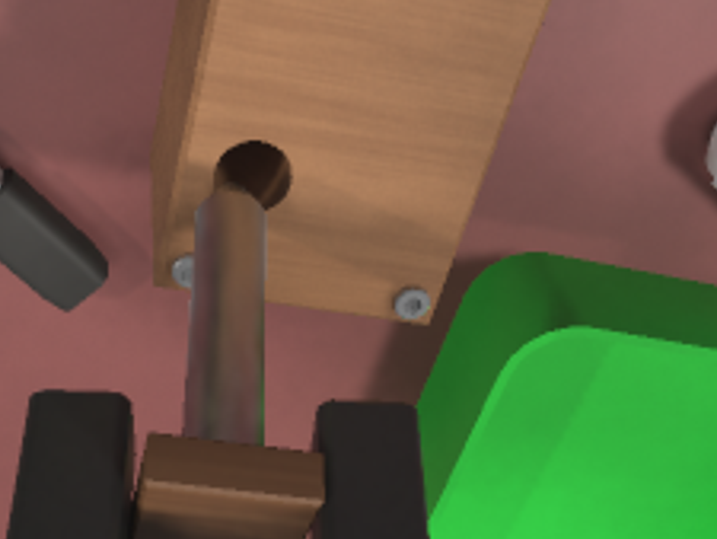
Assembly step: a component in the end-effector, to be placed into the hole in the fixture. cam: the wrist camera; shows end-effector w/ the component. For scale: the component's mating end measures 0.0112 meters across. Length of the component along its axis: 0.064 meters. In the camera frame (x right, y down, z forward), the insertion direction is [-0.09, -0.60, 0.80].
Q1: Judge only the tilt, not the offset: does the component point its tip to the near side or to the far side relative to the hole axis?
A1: near side

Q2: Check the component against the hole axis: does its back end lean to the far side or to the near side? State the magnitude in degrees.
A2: 16 degrees to the far side

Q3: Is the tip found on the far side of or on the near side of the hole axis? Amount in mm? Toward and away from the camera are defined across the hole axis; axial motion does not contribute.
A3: 0.1 mm to the far side

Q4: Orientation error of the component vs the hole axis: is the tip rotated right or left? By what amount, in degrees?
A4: 8 degrees right

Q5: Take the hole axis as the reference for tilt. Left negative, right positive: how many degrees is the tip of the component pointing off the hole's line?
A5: 8°
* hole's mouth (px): [252, 177]
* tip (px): [231, 188]
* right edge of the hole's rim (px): [292, 170]
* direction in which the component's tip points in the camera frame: [0.01, -0.80, 0.59]
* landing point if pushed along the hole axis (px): [230, 182]
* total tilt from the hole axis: 18 degrees
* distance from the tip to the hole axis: 3.7 mm
